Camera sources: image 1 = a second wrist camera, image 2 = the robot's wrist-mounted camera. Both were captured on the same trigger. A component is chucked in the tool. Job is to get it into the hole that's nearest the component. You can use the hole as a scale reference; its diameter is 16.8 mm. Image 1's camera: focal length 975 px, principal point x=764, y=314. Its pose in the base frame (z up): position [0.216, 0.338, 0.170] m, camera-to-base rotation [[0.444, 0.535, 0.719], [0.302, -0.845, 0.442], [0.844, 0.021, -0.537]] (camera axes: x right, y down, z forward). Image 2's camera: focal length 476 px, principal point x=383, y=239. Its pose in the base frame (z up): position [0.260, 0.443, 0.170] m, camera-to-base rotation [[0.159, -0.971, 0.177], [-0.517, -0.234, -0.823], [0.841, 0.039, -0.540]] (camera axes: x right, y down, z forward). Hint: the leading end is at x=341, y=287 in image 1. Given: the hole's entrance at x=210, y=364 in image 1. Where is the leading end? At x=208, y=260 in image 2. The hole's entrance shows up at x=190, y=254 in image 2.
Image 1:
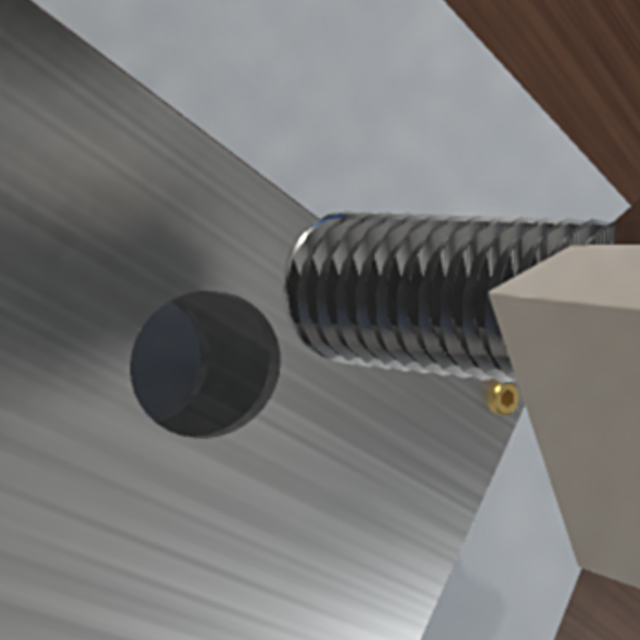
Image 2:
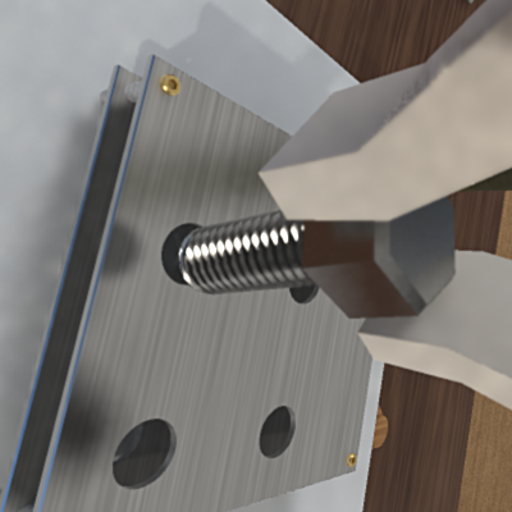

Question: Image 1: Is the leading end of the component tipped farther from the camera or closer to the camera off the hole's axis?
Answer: closer
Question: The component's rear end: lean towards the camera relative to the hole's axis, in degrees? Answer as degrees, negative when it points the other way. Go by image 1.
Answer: -9
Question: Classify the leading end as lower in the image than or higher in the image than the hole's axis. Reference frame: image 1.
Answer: higher
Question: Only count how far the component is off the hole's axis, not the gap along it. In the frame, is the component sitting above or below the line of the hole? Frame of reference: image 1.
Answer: Above
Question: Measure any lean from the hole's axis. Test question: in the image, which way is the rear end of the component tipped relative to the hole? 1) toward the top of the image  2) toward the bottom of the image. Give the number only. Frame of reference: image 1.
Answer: 2
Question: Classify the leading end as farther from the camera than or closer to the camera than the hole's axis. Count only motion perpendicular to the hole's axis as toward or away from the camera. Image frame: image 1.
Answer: farther
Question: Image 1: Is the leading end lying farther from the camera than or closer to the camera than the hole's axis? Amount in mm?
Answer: farther, 2.4 mm
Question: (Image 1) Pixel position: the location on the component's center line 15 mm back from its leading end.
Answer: x=453, y=295
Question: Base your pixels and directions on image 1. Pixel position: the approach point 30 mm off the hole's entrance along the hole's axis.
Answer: x=376, y=379
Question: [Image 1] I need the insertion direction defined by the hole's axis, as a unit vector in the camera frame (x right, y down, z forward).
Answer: [-0.84, -0.02, 0.54]
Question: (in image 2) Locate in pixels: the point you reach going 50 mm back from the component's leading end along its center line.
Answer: x=391, y=232
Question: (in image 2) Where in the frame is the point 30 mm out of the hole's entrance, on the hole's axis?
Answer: x=269, y=261
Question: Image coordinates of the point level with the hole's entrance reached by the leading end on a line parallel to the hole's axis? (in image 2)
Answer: x=157, y=255
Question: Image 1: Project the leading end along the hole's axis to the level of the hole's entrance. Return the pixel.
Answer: x=236, y=286
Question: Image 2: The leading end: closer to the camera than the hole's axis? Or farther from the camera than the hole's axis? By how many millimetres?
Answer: closer, 9.3 mm
